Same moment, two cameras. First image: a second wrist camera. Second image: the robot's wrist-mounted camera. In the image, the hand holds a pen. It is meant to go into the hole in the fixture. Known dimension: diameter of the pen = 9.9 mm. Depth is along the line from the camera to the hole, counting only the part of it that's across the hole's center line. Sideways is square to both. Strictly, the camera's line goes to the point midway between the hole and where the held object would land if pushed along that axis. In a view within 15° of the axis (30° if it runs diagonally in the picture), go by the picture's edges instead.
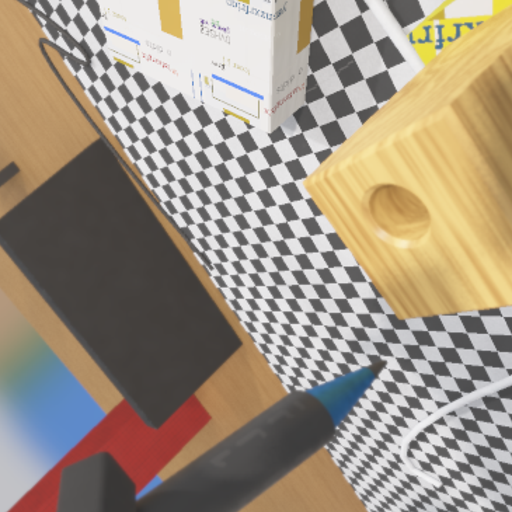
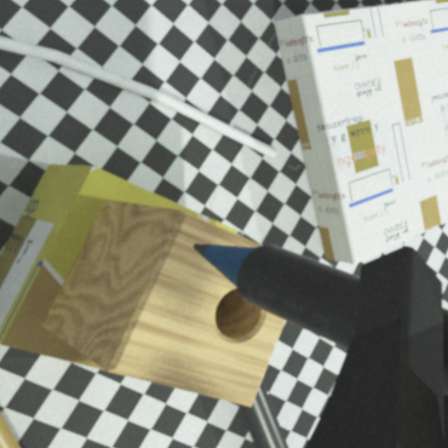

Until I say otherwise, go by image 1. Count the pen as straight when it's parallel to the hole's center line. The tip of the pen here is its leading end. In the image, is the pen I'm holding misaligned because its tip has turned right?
Yes
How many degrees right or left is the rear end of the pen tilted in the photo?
10° left.
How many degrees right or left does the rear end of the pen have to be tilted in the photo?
10° right.
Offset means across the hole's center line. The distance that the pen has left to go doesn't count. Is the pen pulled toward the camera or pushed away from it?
pushed
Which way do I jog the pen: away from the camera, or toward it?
toward
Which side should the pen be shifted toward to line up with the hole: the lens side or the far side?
the lens side
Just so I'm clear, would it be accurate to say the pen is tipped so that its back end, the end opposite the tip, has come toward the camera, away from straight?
Yes
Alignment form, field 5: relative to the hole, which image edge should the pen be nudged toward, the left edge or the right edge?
Left edge
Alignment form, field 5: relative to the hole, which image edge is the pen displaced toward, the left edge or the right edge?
Right edge
